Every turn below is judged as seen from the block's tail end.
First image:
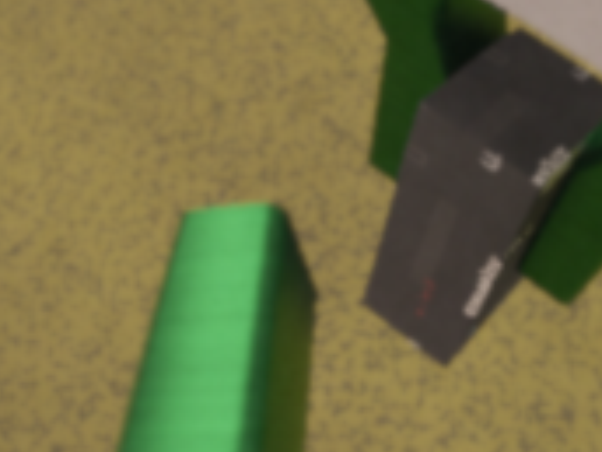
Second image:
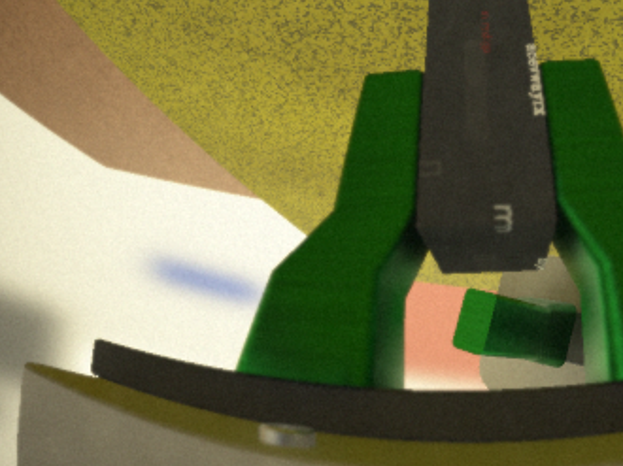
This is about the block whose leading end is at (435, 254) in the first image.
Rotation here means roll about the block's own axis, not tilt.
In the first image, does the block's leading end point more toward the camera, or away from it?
Toward
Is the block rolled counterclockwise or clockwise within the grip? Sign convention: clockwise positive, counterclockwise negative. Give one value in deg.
0
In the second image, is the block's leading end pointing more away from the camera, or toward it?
Away
